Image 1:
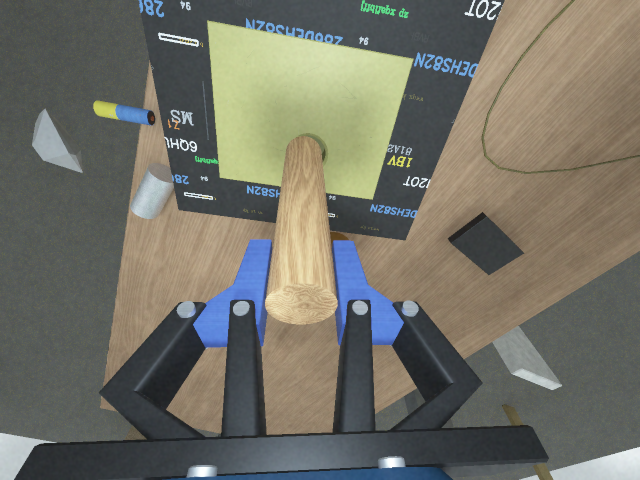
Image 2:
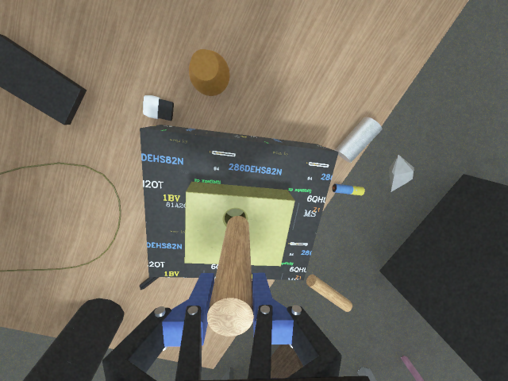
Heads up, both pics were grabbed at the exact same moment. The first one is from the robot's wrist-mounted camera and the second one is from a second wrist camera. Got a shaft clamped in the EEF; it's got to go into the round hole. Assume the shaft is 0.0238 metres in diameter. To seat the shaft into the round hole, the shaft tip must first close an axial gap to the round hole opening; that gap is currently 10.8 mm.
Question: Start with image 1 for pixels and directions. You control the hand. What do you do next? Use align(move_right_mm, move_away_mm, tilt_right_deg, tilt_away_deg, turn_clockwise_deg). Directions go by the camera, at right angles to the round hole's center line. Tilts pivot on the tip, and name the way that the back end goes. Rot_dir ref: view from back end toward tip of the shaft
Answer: align(3.1, 2.4, -5, -7, 0)
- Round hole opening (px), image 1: (308, 154)
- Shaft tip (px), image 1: (303, 154)
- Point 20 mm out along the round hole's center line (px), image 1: (306, 163)
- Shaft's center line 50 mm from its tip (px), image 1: (303, 195)
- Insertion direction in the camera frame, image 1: [0.02, -0.57, 0.82]
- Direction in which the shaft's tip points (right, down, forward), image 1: [-0.04, -0.67, 0.74]
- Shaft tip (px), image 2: (238, 226)
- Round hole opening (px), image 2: (235, 218)
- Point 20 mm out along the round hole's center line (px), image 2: (235, 228)
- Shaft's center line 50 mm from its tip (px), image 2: (236, 250)
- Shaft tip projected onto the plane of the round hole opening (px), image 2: (237, 221)
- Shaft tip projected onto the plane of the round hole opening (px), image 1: (304, 149)
